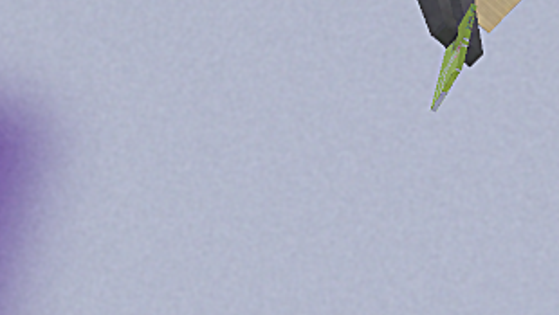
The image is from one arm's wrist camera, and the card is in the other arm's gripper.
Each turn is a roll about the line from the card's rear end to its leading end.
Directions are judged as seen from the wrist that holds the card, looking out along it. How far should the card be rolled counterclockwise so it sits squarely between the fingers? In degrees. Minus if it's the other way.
+21.1
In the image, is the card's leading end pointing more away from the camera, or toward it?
Toward
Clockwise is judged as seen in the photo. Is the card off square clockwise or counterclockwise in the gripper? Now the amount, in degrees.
Counterclockwise, 21.1°
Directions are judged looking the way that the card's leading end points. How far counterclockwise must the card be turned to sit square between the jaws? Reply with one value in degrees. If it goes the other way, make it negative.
+21.1
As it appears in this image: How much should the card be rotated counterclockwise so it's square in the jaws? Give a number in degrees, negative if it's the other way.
-21.1
